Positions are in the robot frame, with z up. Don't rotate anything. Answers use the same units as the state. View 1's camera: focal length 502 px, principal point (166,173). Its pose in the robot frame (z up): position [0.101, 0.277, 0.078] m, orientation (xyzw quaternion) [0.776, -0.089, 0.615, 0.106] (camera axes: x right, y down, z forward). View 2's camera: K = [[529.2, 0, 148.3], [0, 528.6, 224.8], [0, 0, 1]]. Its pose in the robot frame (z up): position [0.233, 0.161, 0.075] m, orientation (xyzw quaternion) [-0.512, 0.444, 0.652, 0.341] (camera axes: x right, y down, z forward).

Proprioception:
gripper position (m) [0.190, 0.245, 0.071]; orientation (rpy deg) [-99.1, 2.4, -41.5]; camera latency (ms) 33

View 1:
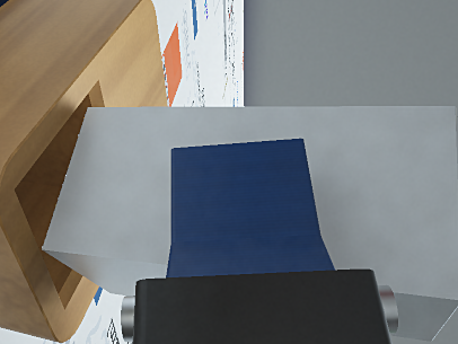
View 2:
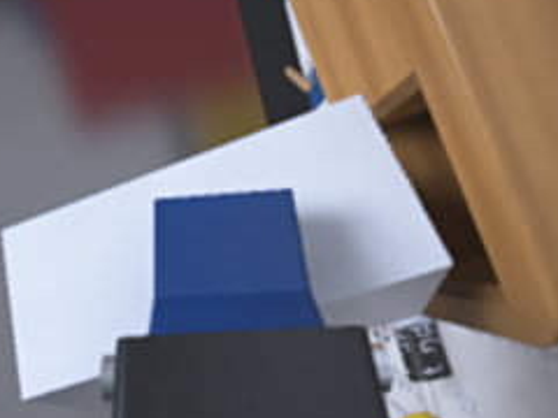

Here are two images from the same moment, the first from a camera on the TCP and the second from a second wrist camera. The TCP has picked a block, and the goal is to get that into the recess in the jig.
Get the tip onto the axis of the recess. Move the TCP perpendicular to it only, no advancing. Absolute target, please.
[0.190, 0.247, 0.071]
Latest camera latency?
33 ms
